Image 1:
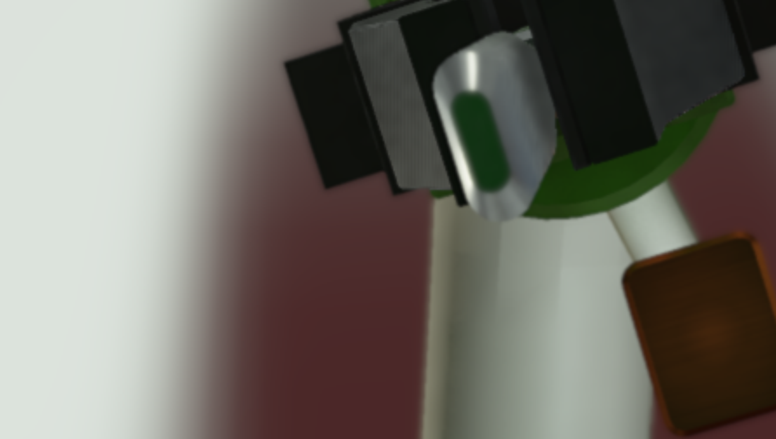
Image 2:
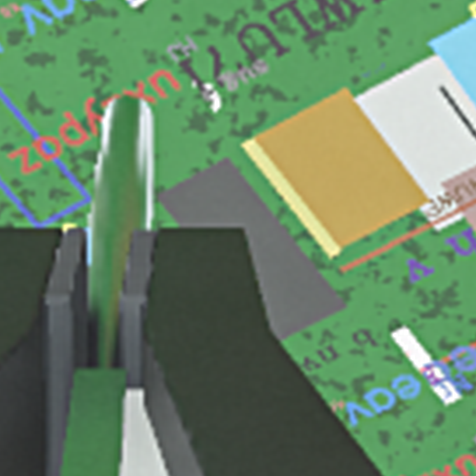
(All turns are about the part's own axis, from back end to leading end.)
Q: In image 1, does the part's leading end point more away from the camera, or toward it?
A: Toward
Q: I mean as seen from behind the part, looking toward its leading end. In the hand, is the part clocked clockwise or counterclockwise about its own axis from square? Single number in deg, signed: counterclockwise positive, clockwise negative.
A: 0
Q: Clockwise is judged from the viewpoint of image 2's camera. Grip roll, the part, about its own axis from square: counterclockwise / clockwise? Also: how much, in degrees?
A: 0 degrees
